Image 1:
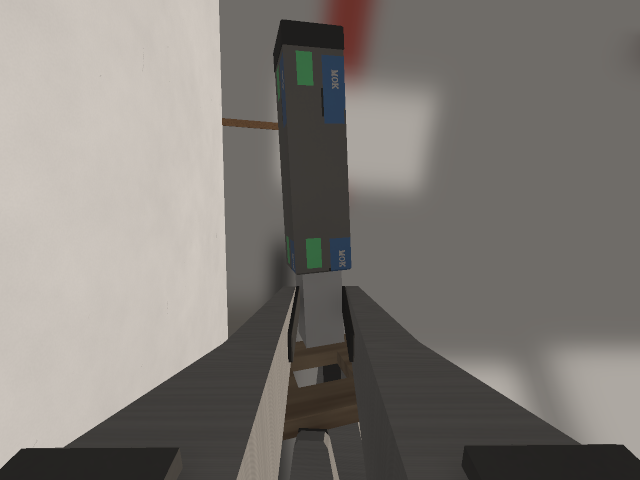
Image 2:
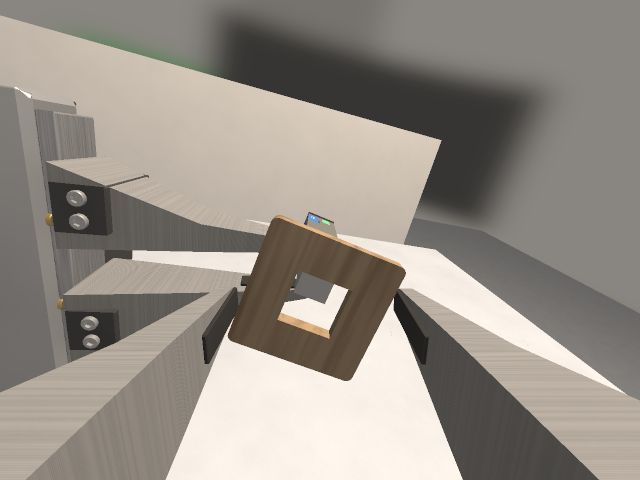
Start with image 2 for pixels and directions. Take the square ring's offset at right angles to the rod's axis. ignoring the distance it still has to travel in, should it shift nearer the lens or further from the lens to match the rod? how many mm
nearer the lens, 0.9 mm
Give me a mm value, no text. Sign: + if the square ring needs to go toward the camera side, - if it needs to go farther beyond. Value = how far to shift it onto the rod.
0.9
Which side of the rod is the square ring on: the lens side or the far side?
the far side
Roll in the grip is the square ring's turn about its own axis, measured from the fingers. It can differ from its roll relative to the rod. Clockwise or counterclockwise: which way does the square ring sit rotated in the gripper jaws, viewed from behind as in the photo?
Clockwise
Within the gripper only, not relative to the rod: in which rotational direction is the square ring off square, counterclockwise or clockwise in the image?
Clockwise
